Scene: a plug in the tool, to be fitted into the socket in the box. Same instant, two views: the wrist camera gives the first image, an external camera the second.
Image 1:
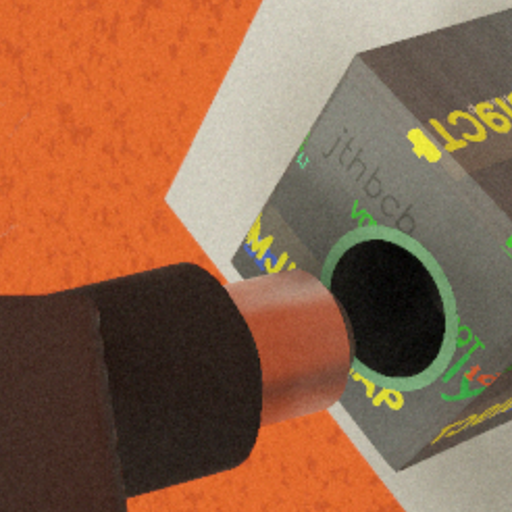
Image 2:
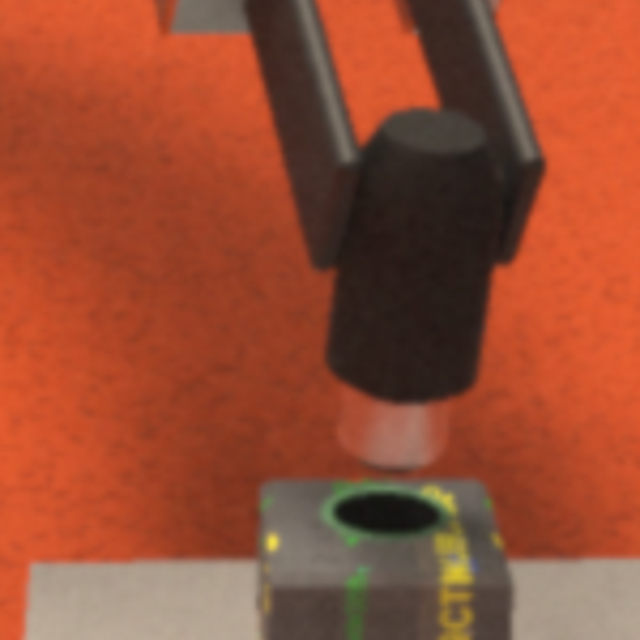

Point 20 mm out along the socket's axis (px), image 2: (391, 375)
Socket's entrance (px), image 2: (386, 513)
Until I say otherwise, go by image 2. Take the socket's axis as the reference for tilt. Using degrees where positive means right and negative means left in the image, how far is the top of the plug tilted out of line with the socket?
5°
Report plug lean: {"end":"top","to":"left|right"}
{"end":"top","to":"right"}
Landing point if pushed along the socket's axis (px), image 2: (386, 512)
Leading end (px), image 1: (321, 335)
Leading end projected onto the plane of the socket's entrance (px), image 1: (385, 310)
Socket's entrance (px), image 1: (384, 309)
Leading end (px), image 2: (389, 453)
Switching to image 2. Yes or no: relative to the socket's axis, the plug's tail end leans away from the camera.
No
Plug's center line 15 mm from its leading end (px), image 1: (191, 369)
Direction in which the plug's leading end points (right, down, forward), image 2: [-0.12, 0.94, 0.31]
